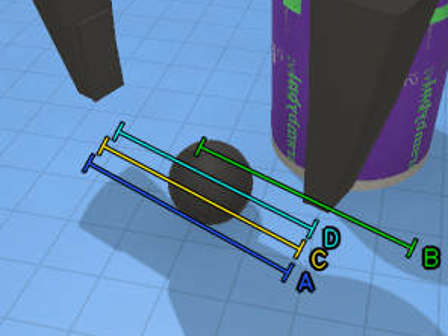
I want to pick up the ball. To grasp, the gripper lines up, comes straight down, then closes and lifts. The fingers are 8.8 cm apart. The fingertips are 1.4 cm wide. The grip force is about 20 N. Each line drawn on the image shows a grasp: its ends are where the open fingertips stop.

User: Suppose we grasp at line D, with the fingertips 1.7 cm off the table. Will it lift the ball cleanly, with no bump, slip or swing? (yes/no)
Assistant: yes
